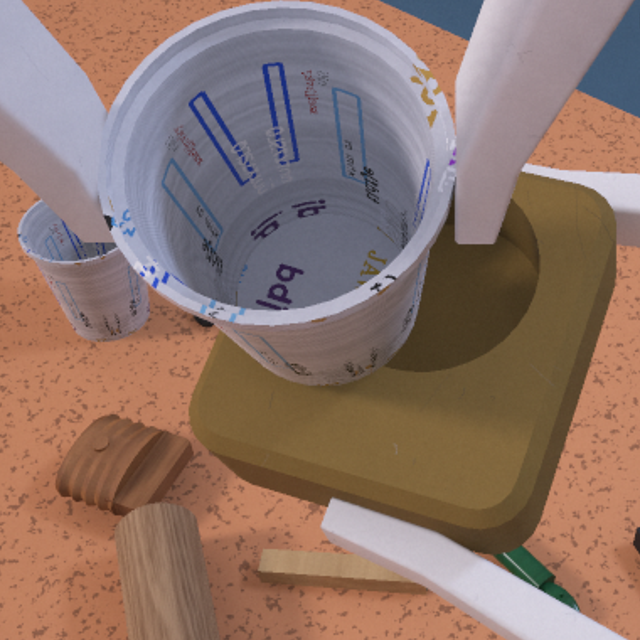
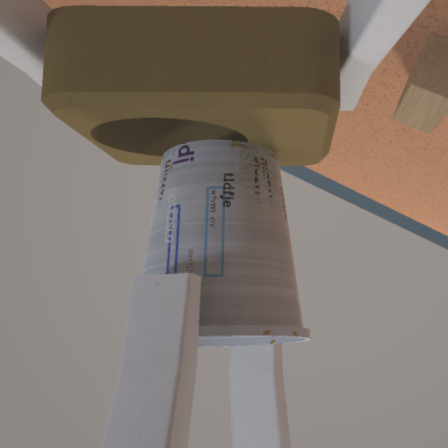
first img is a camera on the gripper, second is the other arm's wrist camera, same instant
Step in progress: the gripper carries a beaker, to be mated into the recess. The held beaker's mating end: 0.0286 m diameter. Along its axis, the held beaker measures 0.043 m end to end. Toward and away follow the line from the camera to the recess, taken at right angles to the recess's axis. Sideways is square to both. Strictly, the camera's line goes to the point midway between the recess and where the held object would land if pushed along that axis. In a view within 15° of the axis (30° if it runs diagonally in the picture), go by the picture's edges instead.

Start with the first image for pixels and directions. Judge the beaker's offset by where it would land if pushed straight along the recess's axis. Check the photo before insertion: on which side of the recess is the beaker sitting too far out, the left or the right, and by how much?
The left, 16 mm

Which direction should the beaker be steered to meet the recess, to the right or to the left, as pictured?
It should be steered to the right.

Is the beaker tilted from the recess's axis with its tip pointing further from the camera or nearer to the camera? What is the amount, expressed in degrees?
further, 6.7°

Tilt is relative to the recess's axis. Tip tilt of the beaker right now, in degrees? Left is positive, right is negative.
+4.8°

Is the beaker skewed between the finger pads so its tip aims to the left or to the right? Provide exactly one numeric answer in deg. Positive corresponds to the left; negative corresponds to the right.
-1.1
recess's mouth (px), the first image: x=427, y=267
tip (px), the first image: x=325, y=296
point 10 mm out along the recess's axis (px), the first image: x=416, y=236
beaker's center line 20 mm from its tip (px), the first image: x=306, y=241
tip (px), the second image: x=221, y=162
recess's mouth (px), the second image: x=171, y=140
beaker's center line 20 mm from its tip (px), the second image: x=220, y=241
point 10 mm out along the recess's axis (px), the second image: x=169, y=183
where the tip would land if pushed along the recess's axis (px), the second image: x=221, y=153
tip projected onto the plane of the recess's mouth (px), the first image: x=328, y=302

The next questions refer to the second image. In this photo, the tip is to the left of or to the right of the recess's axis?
right

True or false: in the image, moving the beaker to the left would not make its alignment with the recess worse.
True

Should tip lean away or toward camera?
toward

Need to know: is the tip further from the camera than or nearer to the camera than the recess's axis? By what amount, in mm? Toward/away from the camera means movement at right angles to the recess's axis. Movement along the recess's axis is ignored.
further, 11 mm

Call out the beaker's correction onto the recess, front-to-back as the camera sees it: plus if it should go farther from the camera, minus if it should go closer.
-11 mm
